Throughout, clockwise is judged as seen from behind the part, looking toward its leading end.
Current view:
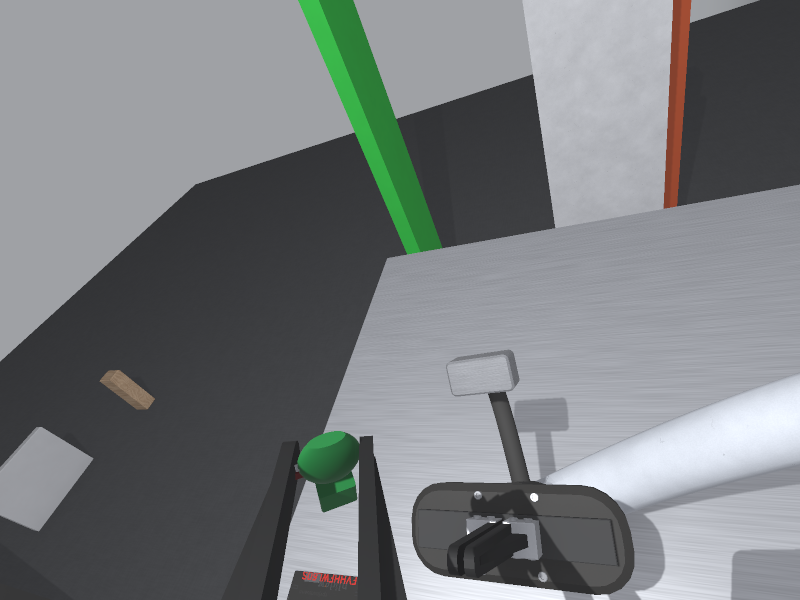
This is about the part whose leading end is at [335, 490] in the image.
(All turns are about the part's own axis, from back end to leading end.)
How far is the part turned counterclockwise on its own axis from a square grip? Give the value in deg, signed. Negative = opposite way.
16.7

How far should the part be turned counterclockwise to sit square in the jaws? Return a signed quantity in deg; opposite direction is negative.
-16.7
